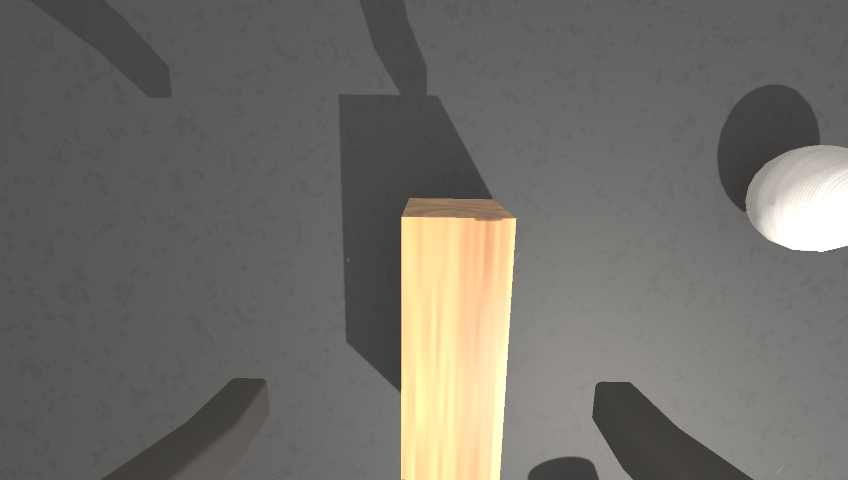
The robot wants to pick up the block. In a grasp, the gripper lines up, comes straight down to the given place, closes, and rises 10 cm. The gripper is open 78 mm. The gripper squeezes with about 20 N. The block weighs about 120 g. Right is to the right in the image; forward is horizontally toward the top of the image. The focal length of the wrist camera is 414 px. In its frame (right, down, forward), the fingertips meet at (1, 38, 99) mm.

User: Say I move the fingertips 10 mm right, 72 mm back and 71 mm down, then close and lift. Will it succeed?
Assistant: No

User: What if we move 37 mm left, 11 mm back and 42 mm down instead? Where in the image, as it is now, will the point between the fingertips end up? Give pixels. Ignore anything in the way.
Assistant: (322, 354)

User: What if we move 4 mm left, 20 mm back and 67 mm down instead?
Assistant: (419, 345)
